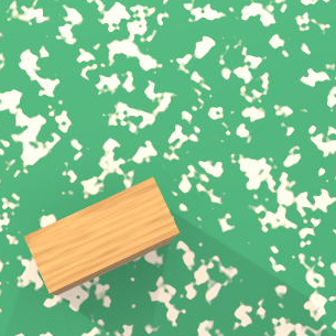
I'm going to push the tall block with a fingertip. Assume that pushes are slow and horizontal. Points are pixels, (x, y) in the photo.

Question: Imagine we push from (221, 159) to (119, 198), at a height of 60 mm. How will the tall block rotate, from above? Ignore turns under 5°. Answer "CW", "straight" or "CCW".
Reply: CCW
